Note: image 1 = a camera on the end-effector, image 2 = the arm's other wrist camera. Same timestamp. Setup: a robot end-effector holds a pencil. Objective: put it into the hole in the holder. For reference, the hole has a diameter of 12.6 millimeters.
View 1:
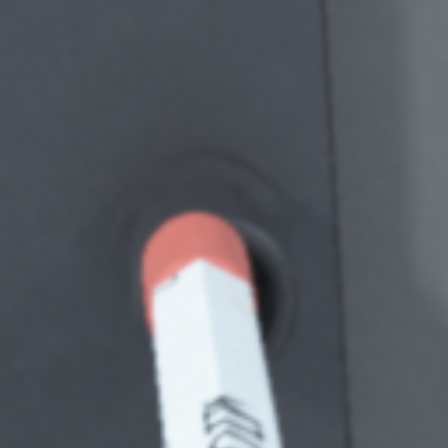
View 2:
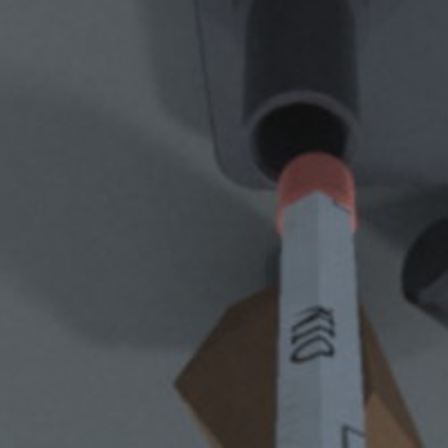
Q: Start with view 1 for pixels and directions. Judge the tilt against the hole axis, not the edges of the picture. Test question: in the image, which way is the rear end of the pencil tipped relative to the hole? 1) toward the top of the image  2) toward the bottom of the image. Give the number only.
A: 2
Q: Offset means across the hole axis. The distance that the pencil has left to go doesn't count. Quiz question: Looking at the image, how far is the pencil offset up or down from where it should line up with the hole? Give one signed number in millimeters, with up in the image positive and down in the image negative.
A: +4.6 mm
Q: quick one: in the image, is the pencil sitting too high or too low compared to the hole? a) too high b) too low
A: a
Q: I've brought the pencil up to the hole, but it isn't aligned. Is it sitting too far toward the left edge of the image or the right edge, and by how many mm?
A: The left edge, 2.4 mm
